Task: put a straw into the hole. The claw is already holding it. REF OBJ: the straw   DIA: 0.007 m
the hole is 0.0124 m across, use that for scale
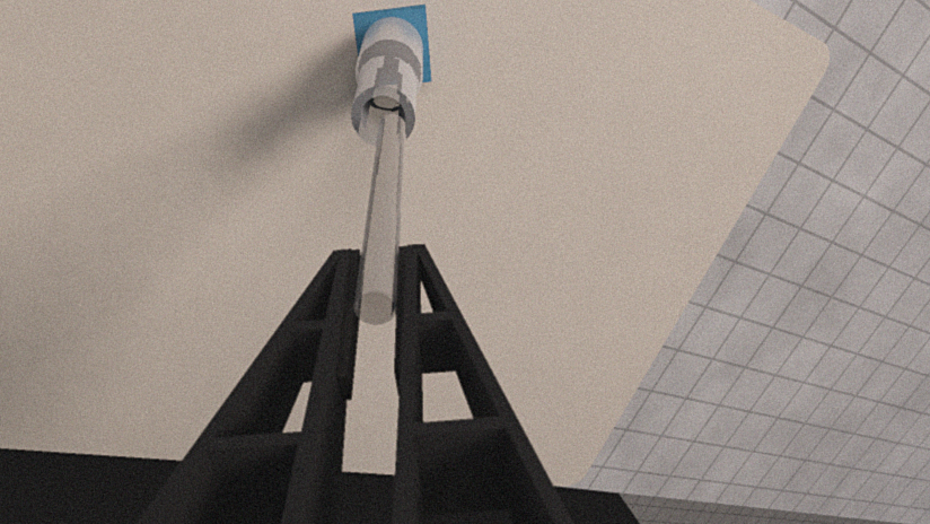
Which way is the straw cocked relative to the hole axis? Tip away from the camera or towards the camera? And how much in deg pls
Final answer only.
0°
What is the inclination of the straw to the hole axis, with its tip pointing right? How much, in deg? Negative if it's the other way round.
0
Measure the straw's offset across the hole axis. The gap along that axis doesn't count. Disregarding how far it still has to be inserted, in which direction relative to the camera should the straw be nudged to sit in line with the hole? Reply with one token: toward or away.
away
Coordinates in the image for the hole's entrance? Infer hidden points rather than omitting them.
[383, 117]
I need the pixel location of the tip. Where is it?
[392, 126]
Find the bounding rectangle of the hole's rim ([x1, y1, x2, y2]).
[360, 95, 405, 138]
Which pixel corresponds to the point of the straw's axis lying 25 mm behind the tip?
[388, 163]
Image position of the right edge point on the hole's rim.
[405, 121]
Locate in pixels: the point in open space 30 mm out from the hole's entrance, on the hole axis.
[377, 159]
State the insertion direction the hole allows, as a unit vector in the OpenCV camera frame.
[-0.06, -0.55, 0.84]
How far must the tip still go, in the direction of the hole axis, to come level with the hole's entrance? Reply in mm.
11.1 mm
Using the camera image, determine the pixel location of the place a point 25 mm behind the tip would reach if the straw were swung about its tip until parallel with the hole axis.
[388, 163]
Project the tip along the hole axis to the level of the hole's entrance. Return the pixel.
[393, 112]
